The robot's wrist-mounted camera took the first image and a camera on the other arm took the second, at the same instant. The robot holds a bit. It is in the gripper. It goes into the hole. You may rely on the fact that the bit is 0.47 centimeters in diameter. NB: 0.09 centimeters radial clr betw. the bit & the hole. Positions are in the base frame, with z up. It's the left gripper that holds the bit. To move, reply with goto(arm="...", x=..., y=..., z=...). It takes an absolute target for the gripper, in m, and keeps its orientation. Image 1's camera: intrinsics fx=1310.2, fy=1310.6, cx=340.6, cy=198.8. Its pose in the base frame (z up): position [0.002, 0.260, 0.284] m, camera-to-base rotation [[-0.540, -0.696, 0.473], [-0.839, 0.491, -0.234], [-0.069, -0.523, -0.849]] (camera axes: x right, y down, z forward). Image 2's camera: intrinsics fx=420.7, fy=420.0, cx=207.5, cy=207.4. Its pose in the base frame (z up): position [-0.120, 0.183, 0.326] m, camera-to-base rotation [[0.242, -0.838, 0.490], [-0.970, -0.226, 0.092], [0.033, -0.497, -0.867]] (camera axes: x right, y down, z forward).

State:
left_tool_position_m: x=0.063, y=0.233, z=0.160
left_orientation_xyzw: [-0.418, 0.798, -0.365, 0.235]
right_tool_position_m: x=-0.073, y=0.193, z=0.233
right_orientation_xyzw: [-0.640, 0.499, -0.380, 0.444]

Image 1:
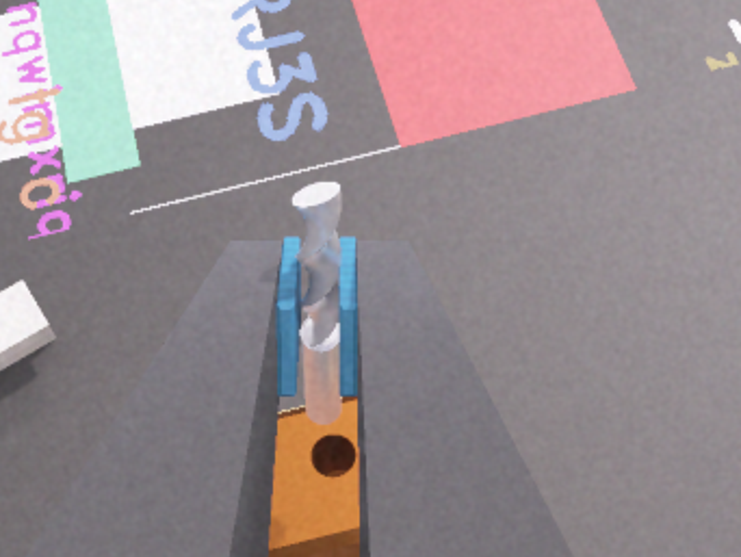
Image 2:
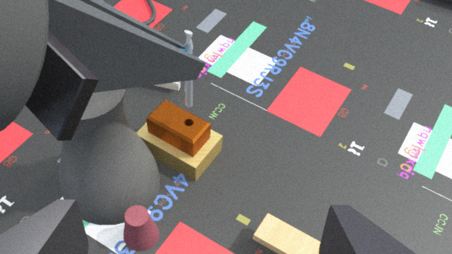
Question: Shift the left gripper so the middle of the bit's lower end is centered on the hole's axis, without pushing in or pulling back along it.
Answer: goto(arm="left", x=0.063, y=0.233, z=0.160)
